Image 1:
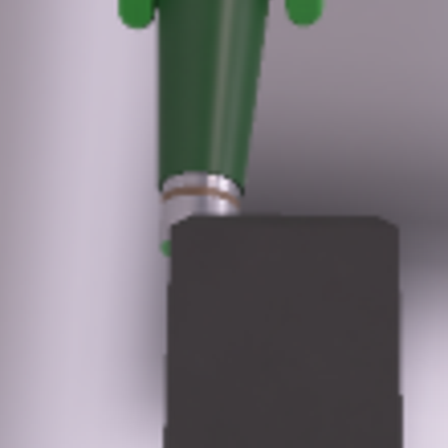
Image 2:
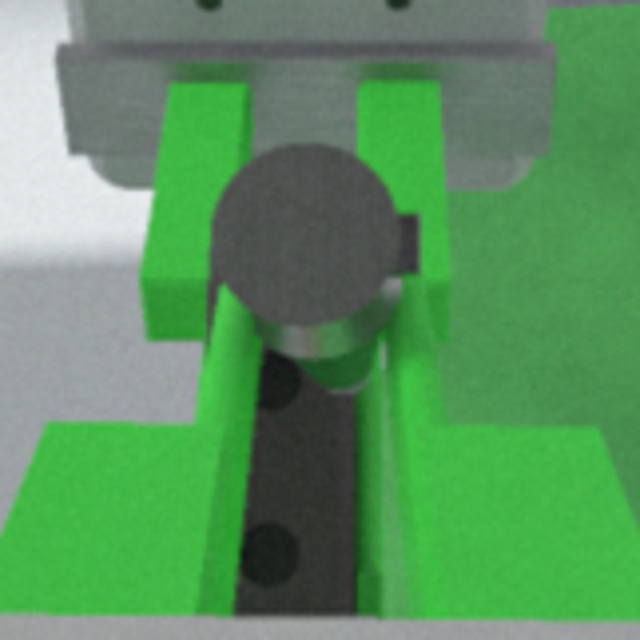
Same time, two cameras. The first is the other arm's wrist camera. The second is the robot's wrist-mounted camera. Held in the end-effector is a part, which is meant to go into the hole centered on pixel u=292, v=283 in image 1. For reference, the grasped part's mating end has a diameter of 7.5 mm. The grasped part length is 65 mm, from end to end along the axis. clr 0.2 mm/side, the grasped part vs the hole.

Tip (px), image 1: (196, 250)
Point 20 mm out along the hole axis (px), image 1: (293, 97)
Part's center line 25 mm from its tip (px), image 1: (211, 21)
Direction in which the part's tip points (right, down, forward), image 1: [-0.04, 0.95, -0.31]
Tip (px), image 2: (343, 365)
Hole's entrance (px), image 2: (271, 380)
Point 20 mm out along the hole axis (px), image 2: (262, 351)
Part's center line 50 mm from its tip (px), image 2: (316, 273)
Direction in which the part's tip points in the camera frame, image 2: [0.07, 0.33, 0.94]
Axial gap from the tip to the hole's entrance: 3 mm
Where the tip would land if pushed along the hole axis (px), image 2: (343, 369)
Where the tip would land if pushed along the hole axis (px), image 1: (196, 277)
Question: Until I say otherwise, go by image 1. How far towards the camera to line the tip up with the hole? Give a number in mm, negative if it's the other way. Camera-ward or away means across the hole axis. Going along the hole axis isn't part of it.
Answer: -1
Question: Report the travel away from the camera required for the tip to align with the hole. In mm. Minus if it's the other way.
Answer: 1
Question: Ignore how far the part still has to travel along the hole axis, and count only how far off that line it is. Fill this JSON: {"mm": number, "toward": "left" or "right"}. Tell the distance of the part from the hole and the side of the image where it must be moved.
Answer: {"mm": 9, "toward": "right"}
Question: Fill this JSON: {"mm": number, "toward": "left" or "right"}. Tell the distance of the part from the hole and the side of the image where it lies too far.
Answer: {"mm": 9, "toward": "left"}
